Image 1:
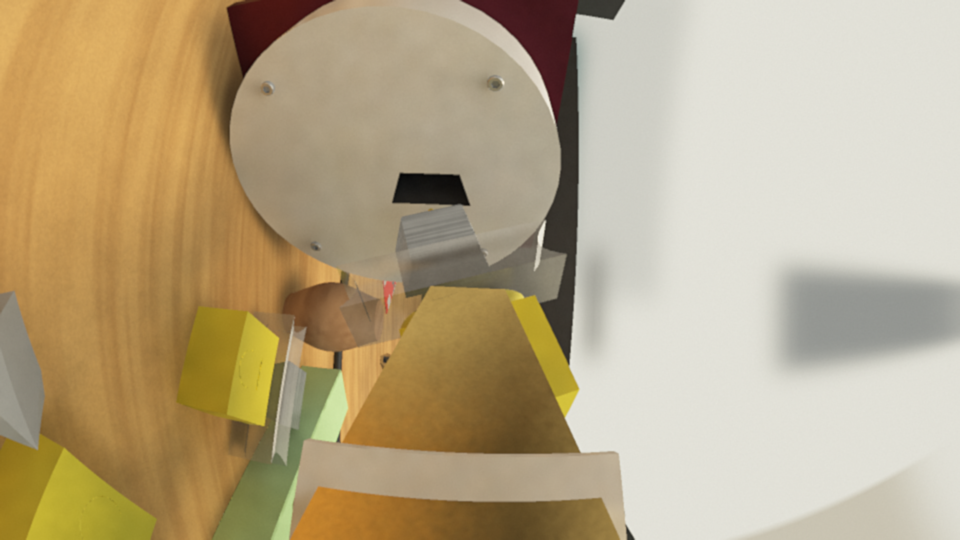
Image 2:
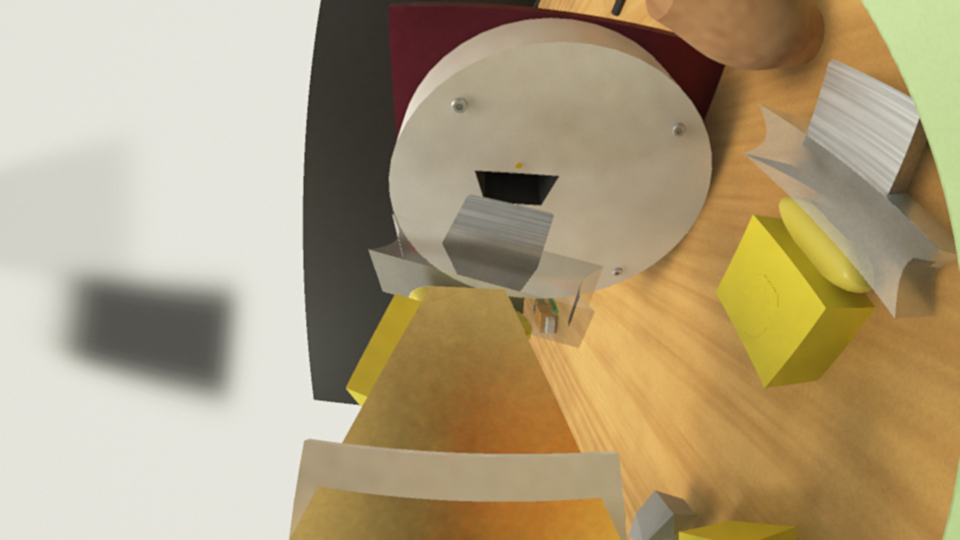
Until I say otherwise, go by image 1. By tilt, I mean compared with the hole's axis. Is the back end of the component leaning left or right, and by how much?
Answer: Right, 17°

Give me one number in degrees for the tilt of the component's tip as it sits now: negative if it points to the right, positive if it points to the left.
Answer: +17°

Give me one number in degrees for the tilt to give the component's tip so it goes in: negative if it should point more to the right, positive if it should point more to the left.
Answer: -17°

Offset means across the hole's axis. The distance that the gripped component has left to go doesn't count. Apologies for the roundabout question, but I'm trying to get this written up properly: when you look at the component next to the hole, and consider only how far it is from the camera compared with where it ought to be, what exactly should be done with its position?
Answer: Move it closer to the camera

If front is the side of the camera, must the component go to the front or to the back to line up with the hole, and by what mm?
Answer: To the front, 0.8 mm.

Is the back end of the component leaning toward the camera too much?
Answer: Yes

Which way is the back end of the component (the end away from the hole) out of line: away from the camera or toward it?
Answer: Toward it

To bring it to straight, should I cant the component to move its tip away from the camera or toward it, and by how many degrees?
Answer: Tip toward the camera, 6°

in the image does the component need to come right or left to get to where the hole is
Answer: left

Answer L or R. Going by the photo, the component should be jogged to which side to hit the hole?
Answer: L

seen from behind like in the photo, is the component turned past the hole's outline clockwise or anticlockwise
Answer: anticlockwise

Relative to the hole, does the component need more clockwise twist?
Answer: Yes.
